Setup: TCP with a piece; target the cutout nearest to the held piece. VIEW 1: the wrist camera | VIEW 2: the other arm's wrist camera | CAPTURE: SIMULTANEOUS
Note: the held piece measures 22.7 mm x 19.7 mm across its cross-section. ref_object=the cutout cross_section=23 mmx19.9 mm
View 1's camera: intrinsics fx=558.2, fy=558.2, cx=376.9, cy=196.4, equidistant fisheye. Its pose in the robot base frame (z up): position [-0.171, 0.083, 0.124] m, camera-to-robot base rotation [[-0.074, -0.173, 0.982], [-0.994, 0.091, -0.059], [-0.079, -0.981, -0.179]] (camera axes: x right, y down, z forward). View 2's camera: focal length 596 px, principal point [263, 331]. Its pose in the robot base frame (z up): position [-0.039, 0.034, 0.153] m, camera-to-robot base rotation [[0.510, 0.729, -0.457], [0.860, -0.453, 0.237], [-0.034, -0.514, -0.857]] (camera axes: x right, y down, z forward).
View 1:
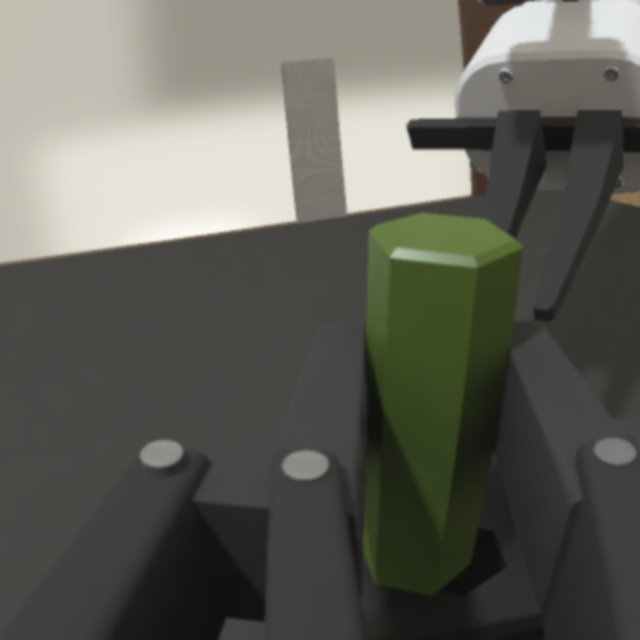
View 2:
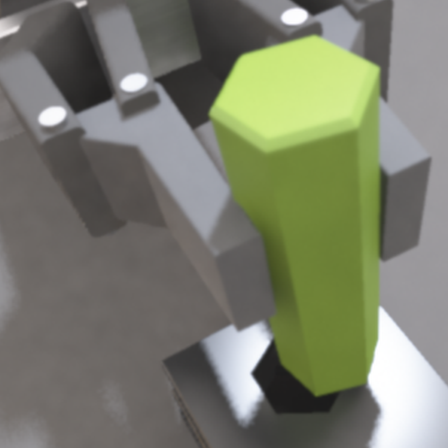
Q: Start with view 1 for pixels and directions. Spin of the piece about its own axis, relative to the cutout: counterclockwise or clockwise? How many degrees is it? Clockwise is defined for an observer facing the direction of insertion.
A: counterclockwise, 10°
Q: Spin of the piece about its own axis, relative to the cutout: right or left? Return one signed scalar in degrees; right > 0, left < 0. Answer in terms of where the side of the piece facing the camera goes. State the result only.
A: 10
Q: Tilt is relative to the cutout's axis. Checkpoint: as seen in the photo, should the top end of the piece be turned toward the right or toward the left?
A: left
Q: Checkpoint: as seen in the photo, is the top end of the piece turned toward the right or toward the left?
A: right
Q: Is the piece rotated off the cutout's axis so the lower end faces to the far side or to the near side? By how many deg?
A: far side, 4°
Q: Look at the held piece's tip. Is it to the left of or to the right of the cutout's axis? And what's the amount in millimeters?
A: left, 7.9 mm
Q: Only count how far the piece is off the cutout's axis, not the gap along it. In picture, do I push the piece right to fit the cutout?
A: Yes
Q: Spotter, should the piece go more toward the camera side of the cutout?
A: No
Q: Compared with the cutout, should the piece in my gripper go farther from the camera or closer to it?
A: It should go farther from the camera.
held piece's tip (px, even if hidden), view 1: [414, 556]
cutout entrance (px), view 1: [453, 556]
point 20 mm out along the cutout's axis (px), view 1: [452, 486]
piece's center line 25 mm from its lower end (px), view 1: [424, 472]
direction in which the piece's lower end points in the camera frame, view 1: [-0.03, 0.97, 0.25]
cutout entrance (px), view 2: [300, 372]
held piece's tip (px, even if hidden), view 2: [330, 353]
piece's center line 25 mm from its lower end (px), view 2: [321, 289]
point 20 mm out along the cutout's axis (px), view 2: [302, 325]
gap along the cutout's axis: 1.4 mm
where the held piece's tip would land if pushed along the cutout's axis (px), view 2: [330, 356]
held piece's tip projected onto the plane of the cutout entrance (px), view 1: [414, 561]
